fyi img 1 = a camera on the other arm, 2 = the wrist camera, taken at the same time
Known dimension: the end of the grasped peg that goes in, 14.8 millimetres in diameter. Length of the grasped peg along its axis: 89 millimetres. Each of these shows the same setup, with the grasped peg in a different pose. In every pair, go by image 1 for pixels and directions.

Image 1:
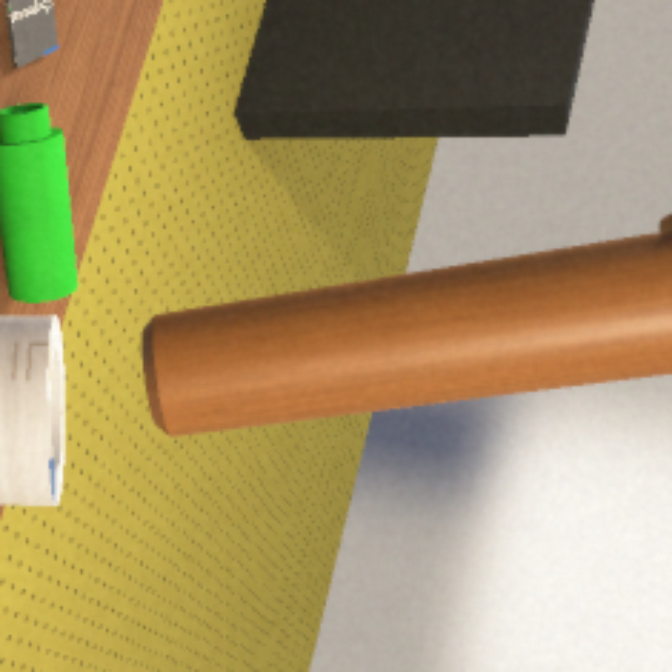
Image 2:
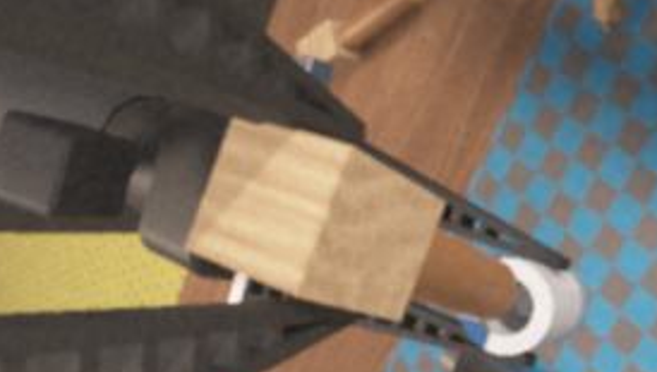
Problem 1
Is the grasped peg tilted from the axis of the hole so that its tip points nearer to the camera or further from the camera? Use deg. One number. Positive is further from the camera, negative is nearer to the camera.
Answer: 7
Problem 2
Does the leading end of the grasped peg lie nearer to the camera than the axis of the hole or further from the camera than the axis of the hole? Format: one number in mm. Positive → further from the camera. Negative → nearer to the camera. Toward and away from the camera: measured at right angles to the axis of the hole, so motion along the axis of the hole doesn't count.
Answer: -2

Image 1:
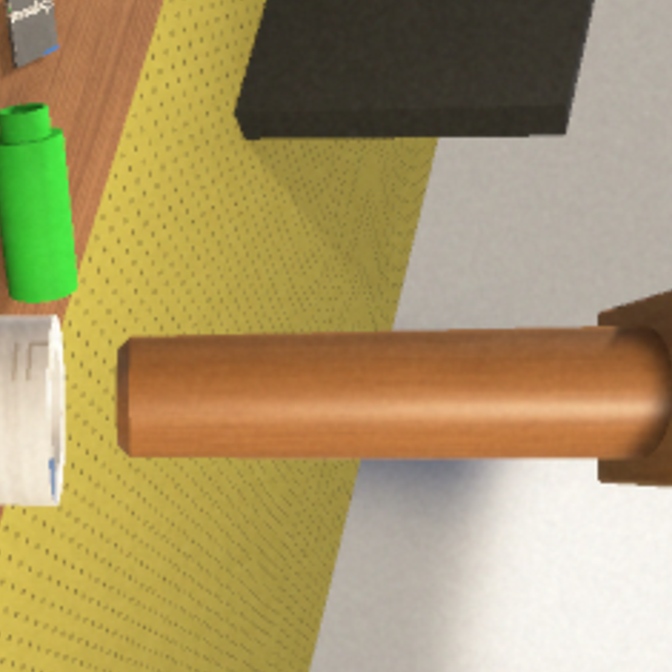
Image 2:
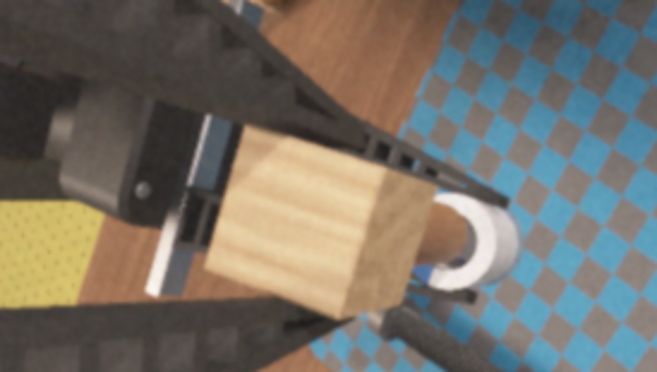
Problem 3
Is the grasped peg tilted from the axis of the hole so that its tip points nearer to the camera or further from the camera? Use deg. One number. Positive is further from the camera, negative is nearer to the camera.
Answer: 0
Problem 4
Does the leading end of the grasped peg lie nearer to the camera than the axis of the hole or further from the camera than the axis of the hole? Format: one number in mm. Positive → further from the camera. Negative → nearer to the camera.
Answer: -1

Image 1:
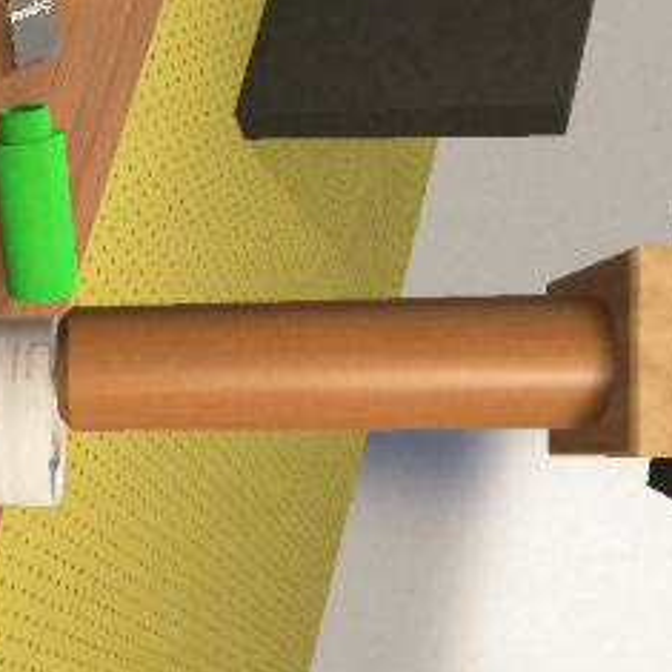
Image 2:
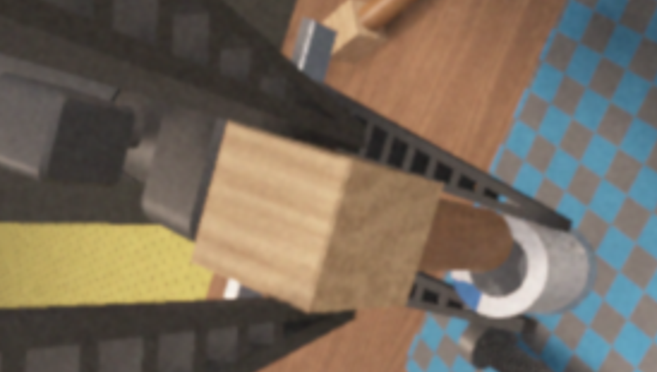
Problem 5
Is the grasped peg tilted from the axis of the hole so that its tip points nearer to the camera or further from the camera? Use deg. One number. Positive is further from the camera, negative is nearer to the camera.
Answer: 0
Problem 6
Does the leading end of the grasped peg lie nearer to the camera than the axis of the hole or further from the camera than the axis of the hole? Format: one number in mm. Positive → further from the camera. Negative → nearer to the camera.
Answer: -5
